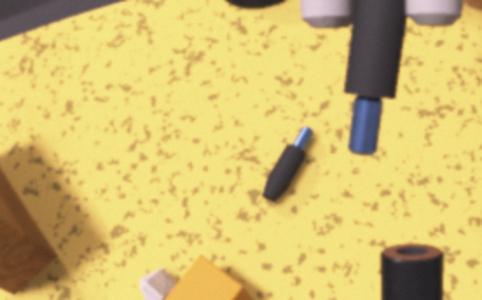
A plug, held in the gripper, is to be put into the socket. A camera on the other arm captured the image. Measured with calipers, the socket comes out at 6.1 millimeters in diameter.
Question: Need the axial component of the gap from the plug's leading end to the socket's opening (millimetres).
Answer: 18.2

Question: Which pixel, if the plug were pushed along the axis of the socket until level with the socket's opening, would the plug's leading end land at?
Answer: (363, 248)

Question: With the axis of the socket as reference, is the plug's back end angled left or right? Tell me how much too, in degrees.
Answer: 8 degrees right

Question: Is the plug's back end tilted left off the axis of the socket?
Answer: No

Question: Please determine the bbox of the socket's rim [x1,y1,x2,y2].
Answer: [395, 247, 428, 255]

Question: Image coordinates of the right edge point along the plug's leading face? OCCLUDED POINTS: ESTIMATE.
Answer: (372, 155)

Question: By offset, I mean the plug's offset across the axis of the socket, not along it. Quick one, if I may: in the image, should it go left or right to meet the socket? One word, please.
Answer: right

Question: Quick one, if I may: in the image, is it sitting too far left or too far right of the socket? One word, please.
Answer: left

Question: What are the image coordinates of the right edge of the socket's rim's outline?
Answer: (428, 251)

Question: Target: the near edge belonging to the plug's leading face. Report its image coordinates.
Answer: (361, 155)

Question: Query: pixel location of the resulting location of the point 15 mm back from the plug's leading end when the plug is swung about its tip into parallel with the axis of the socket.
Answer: (360, 73)

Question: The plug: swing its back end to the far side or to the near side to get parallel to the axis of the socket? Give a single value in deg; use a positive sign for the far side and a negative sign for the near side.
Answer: -1

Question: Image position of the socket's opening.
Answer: (412, 251)

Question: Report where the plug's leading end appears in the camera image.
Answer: (361, 154)
